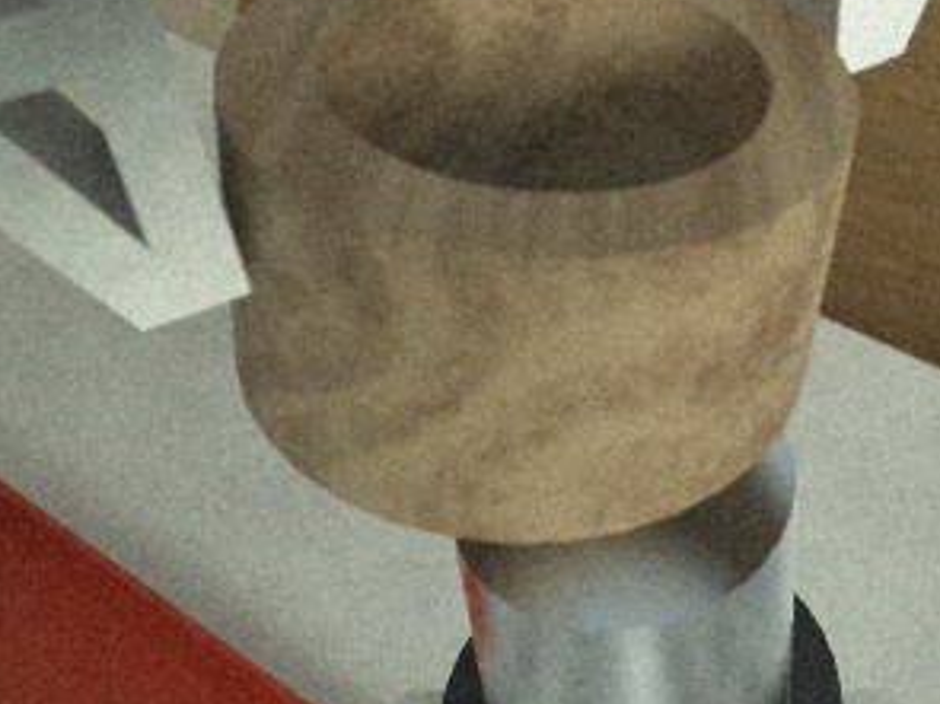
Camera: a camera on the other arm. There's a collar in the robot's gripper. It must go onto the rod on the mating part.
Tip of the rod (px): (624, 475)
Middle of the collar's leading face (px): (533, 321)
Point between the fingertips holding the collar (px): (540, 133)
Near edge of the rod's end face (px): (644, 627)
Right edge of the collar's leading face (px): (799, 316)
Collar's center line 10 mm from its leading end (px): (543, 181)
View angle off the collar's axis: 49°
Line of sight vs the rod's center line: 40°
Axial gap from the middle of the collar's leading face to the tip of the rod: 12.0 mm
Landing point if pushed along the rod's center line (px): (551, 460)
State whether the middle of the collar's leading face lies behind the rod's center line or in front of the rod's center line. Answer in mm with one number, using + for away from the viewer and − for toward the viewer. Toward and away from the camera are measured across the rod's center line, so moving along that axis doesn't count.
2.1
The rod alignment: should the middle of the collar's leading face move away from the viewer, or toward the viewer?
Toward
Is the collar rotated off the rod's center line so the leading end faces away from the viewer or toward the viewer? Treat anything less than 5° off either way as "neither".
neither
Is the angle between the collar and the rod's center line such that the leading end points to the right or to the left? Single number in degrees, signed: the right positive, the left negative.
-8
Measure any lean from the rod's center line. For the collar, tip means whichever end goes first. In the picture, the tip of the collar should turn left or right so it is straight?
right
